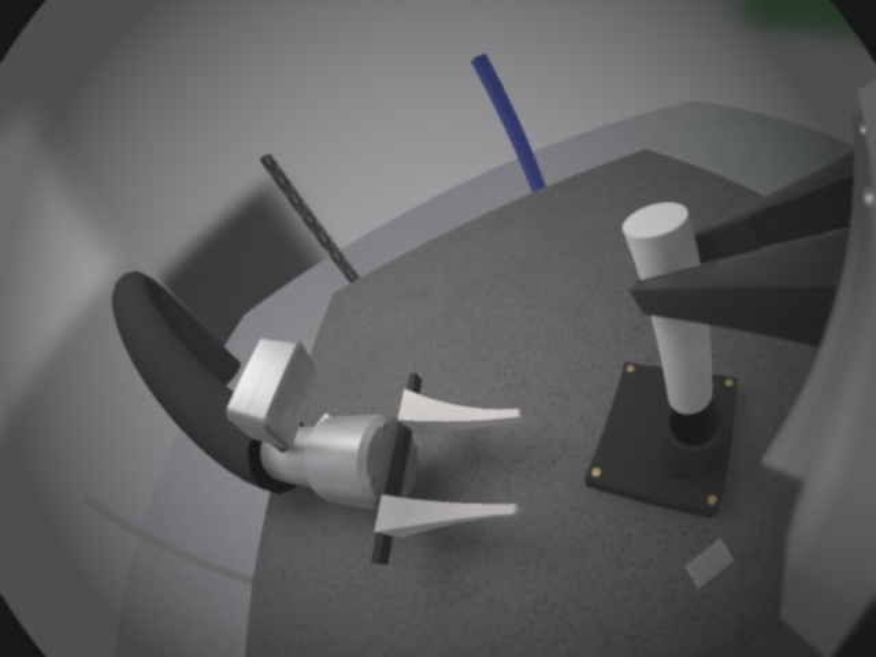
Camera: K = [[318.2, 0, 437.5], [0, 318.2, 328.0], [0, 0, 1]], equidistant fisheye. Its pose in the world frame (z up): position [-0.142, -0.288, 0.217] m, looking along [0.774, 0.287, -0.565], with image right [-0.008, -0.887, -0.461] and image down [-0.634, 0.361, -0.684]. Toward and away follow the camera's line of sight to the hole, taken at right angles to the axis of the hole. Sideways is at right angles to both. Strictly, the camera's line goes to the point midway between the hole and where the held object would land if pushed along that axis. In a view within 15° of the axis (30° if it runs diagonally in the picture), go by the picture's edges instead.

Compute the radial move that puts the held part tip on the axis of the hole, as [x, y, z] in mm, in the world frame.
[-7.0, -1.4, 0.0]

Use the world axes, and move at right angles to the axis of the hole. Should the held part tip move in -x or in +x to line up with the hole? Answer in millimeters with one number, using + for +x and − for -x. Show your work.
Move right ≈ 5.9 mm, along [-0.69, -0.72, 0.00]
Move away from the camera ≈ -4.1 mm, along [0.72, -0.69, 0.00]
x: 5.9 × -0.69 + -4.1 × 0.72 = -7.0 mm
Final answer: -7.0

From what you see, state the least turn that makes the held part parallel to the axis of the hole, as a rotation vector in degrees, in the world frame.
[8, -9, 0]

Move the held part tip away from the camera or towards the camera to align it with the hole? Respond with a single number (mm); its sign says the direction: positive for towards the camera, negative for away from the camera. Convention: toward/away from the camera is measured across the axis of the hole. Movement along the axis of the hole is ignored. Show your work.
Lower end at (690, 393), hole at (695, 420)
Gap along the axis ≈ 13.4 mm
Pushed straight in, it lands at (686, 409)
Its miss has a component of 7.9 px away from the camera
Scale that way ≈ 1.95 px/mm
Offset = 7.9 / 1.95 = 4.1 mm
Final answer: 4.1
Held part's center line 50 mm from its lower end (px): (677, 301)
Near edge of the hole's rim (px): (687, 443)
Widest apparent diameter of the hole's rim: 48 px
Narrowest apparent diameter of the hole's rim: 47 px
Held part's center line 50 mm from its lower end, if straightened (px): (705, 305)
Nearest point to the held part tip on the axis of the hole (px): (700, 404)
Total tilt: 12°
